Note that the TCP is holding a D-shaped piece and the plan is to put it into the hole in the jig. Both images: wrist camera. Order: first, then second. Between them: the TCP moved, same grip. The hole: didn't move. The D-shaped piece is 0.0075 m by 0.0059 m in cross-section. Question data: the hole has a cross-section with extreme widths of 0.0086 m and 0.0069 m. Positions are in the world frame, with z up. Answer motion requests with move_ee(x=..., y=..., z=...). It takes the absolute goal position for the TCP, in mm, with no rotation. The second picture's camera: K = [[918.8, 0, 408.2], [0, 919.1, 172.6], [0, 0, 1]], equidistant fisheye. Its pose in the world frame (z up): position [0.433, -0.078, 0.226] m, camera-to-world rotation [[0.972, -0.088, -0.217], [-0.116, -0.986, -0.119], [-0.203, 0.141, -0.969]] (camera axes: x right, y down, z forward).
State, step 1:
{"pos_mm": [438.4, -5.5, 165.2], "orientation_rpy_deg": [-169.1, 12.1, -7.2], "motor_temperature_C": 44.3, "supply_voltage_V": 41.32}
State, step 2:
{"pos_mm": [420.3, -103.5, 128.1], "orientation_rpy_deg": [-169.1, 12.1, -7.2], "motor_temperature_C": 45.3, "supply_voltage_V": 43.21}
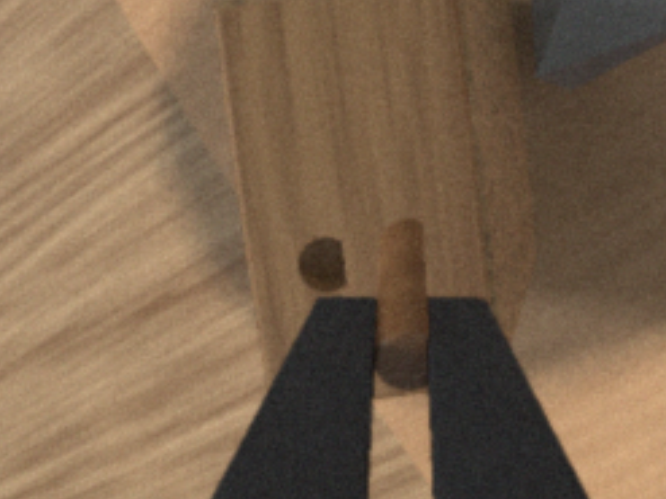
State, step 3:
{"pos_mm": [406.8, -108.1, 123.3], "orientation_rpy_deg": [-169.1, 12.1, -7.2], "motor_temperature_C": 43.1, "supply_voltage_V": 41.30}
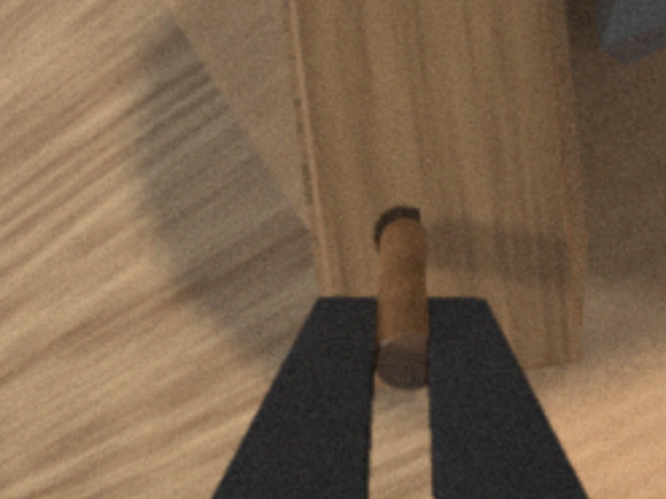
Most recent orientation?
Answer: [-169.1, 12.1, -7.2]
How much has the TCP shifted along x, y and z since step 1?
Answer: [-31.6, -102.6, -41.9]
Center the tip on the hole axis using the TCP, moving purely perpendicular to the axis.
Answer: move_ee(x=406.6, y=-107.5, z=123.4)
